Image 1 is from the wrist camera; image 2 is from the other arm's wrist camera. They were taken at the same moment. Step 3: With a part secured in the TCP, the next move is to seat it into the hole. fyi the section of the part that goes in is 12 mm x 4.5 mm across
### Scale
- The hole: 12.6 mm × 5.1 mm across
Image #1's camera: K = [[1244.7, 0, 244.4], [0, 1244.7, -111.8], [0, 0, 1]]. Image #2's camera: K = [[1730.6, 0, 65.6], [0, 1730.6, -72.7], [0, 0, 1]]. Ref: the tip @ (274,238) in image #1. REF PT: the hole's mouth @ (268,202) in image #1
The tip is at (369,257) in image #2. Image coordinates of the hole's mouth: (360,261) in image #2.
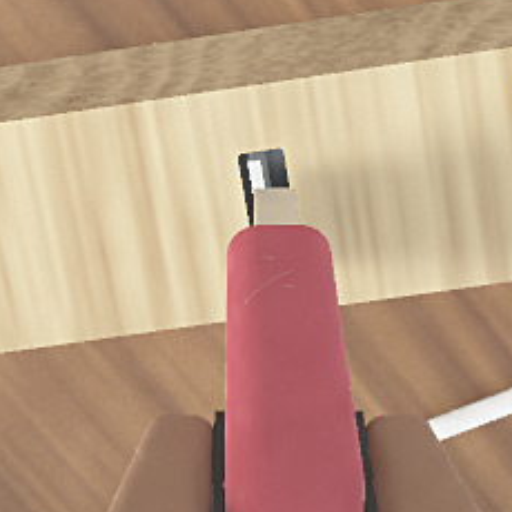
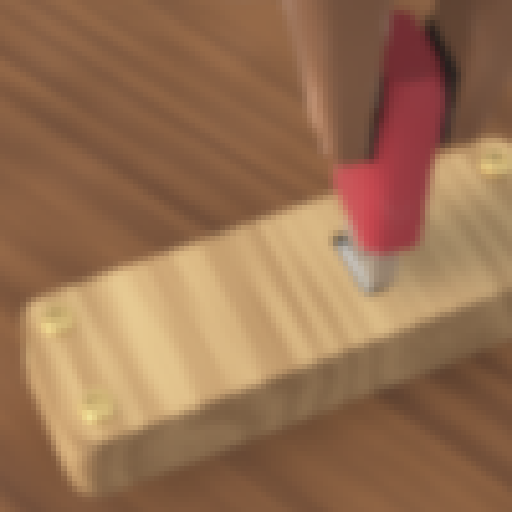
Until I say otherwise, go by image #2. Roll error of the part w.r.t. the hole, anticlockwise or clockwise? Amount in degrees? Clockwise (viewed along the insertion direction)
Clockwise, 9°
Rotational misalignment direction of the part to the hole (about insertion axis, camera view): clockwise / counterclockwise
clockwise
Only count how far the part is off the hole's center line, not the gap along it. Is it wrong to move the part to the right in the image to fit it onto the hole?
Yes
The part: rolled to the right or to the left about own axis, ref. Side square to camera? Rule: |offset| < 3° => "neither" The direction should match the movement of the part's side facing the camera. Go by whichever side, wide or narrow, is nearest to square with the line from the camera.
Right
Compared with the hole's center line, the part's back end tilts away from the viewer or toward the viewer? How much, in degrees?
Away, 1°
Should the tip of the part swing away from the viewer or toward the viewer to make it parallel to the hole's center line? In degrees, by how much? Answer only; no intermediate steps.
Away, 1°
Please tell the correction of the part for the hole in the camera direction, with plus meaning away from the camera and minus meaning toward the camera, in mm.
+2 mm
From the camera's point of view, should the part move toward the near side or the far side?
Toward the far side.
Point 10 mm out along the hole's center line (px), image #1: (270,251)
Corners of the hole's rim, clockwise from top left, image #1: (236,154), (283,147), (300,250), (254,256)
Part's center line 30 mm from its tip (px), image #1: (286,422)
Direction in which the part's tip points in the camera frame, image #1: [-0.01, -0.24, 0.97]
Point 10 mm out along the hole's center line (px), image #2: (365,225)
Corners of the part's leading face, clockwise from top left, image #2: (344,230), (370,225), (396,284), (369,290)
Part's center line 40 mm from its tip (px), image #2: (394,92)
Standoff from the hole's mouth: 0.004 m
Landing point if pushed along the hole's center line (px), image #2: (367,271)
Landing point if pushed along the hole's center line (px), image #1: (273,219)
